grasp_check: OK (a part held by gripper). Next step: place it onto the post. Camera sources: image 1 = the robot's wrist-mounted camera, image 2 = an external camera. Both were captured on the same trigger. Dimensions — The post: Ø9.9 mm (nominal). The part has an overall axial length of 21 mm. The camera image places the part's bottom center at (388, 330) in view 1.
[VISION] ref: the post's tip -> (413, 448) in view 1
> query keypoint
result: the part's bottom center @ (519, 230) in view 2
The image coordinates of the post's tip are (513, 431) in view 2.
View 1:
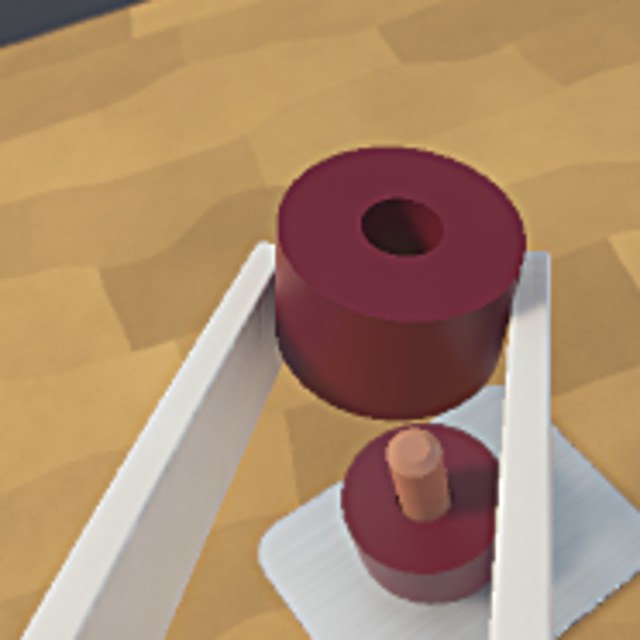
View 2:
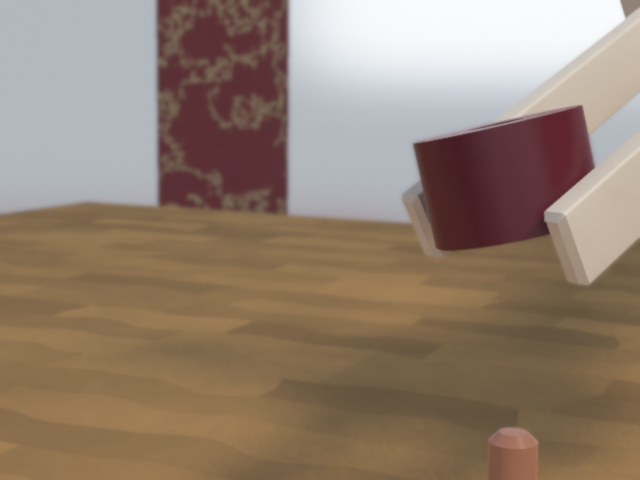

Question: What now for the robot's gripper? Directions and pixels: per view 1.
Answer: Swing the part's upper end 12 deg to the left and 6 deg nearer to the camera, pivoting on its bottom. Then push it straight on.
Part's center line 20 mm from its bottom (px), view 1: (401, 233)
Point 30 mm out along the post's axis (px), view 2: (518, 283)
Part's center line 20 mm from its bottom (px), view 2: (497, 130)
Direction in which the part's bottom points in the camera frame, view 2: [0.22, 0.97, 0.09]
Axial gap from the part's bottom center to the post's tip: 40 mm
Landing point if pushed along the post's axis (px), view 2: (512, 431)
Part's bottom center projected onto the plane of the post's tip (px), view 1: (414, 448)
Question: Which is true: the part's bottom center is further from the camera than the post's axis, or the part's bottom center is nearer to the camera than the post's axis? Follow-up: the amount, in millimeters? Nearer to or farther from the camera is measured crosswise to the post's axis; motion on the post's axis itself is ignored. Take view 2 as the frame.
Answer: 0 mm
